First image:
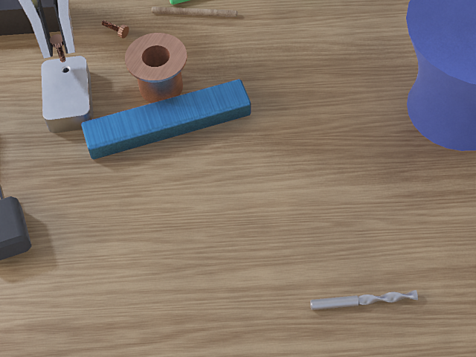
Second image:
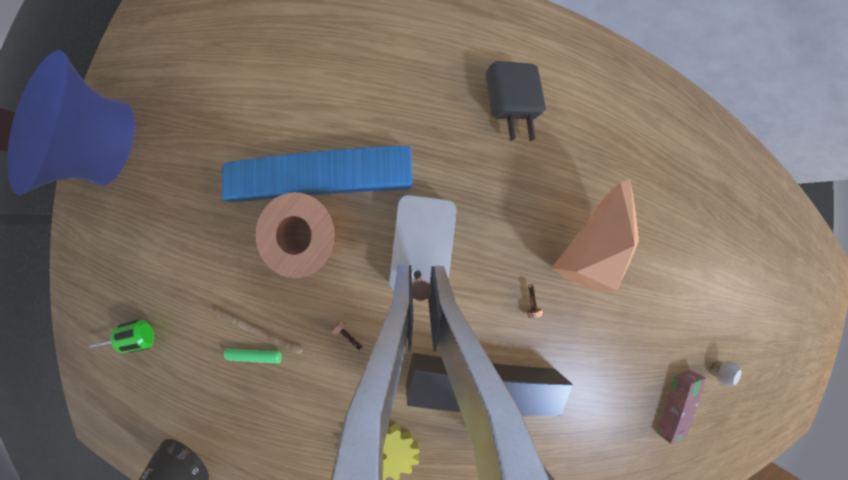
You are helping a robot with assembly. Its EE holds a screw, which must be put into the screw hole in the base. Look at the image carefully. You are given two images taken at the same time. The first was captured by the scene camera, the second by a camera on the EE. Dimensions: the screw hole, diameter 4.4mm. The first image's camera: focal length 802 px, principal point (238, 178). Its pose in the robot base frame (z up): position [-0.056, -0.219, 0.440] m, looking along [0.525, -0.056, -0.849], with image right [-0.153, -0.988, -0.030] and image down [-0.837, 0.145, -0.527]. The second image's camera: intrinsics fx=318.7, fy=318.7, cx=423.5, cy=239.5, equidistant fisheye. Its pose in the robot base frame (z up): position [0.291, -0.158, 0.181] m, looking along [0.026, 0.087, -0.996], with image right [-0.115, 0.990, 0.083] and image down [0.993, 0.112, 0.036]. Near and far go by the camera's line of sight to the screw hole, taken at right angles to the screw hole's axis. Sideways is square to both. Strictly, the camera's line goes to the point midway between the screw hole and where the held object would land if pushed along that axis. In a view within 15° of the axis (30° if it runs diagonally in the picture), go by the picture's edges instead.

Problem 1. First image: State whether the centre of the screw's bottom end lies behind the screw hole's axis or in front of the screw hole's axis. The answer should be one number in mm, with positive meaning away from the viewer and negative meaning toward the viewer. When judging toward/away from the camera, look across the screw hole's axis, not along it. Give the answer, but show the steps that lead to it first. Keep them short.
Tip at (63, 60), screw hole at (65, 69)
Gap along the axis ≈ 7.4 mm
Pushed straight in, it lands at (65, 67)
Its miss has a component of 1.8 px away from the viewer
Scale that way ≈ 1.11 px/mm
Offset = 1.8 / 1.11 = 1.6 mm
Final answer: 1.6

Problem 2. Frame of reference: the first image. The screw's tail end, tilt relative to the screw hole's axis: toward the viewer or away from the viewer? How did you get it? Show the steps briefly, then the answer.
If it were straight, the screw would be seen about 42° from end-on
It's seen about 47° from end-on
Its tail end leans 47 - 42 = 5° away from the viewer, so its tip points toward the viewer
Final answer: Away
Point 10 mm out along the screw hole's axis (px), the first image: (62, 59)
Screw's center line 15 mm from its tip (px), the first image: (58, 44)
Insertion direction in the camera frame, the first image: [0.03, 0.53, 0.85]
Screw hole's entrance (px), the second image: (417, 274)
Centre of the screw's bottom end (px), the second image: (418, 280)
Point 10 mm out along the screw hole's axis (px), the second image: (418, 277)
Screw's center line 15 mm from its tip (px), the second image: (420, 288)
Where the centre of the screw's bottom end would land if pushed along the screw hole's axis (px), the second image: (417, 278)
